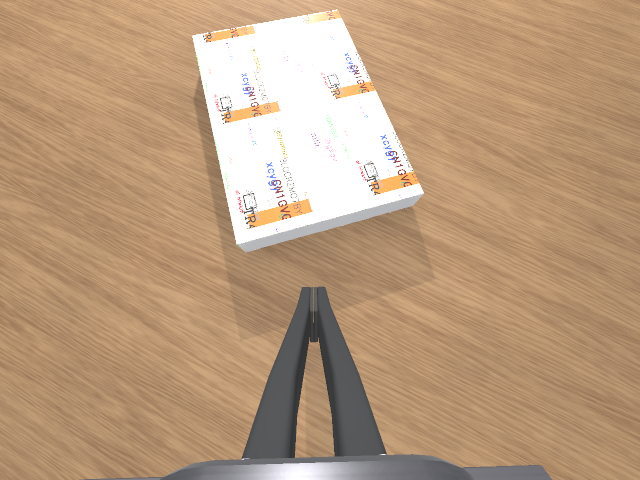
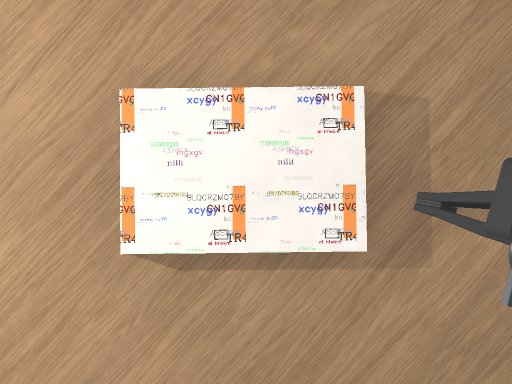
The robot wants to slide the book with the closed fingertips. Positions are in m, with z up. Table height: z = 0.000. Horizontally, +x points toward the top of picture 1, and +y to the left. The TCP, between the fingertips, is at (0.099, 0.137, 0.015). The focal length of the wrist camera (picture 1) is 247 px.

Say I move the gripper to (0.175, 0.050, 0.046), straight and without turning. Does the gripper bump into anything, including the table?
No.

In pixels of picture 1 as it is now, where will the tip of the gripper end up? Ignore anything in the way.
(442, 182)

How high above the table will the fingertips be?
0.046 m

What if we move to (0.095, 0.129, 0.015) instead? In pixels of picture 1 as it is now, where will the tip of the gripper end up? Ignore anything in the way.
(324, 306)

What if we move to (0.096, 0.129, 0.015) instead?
(324, 306)

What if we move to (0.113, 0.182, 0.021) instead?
(247, 280)
